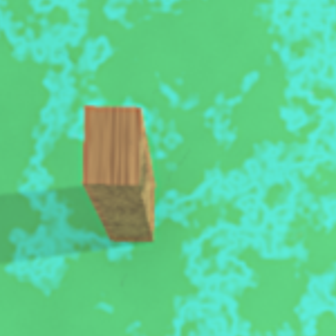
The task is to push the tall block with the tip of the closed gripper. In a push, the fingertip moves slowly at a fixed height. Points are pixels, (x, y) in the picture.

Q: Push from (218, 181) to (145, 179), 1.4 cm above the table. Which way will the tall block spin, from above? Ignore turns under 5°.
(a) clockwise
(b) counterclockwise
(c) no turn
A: b

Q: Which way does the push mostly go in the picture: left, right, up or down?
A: left
